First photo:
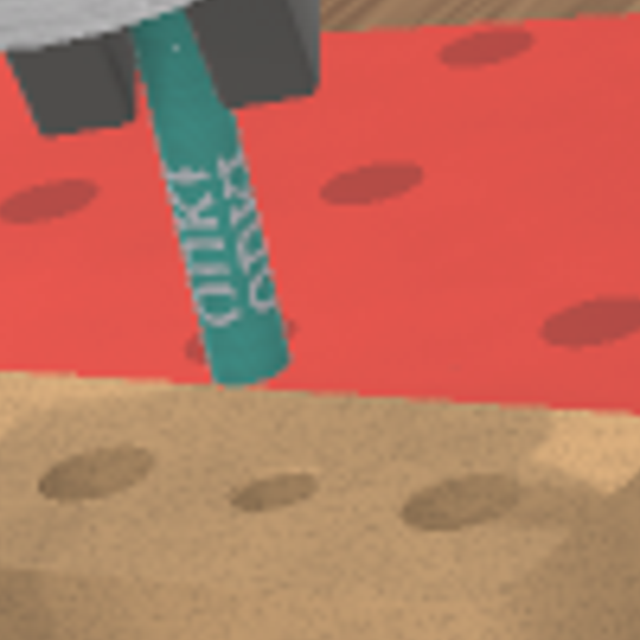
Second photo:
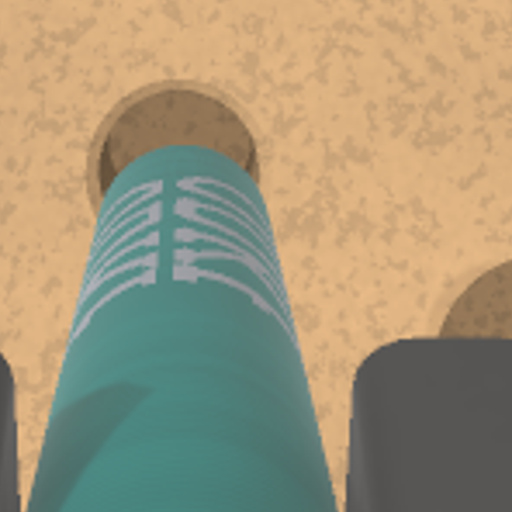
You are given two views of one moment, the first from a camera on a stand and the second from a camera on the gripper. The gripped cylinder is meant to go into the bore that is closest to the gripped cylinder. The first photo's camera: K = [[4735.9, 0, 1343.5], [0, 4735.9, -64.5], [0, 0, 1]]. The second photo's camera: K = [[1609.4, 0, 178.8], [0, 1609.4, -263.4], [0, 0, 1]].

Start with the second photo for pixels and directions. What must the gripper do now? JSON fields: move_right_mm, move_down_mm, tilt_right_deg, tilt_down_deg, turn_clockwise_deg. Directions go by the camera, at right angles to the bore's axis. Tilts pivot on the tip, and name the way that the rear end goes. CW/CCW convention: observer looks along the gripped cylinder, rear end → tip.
{"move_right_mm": -0.3, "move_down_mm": -0.1, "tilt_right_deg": 0, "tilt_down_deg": 0, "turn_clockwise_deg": 0}
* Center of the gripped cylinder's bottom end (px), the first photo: (251, 368)
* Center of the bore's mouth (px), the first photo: (276, 487)
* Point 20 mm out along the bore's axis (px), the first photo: (241, 336)
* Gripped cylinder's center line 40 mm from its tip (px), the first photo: (179, 56)
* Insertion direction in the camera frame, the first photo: [0.13, 0.93, 0.35]
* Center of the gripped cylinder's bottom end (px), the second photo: (183, 232)
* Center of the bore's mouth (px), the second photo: (178, 173)
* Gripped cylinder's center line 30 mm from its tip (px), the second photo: (182, 430)
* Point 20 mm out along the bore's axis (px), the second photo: (176, 248)
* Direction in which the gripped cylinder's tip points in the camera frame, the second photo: [0.00, 0.08, 1.00]
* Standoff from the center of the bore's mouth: 15.8 mm
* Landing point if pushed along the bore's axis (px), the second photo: (184, 176)
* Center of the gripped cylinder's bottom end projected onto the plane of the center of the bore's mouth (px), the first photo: (279, 487)
